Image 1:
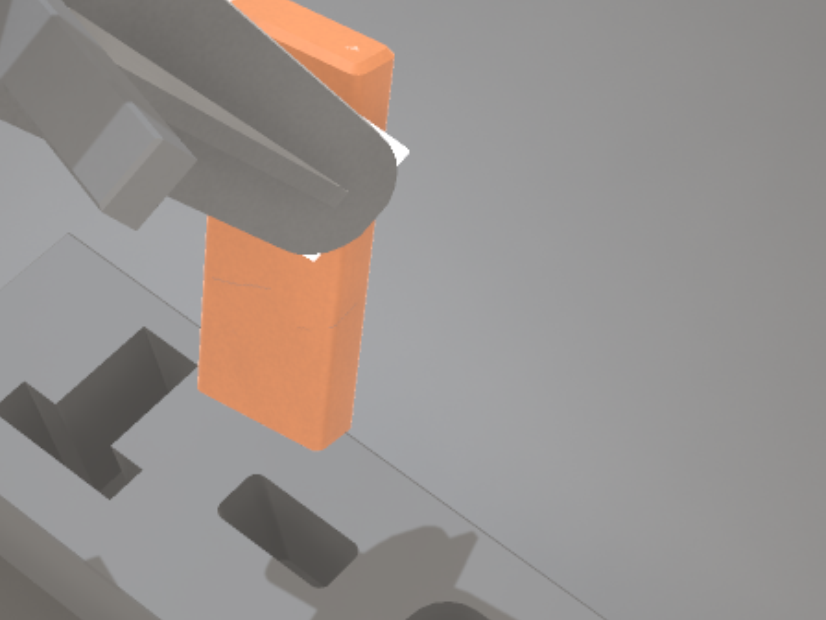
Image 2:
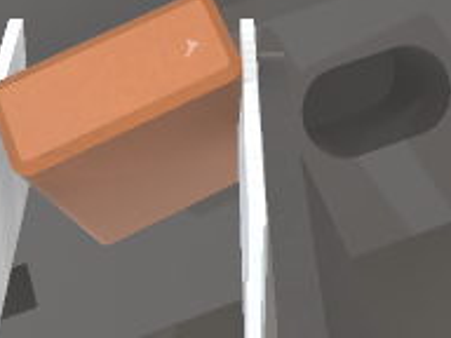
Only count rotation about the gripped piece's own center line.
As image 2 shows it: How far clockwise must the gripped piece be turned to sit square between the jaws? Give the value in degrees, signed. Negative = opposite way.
24.7

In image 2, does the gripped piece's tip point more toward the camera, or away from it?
away
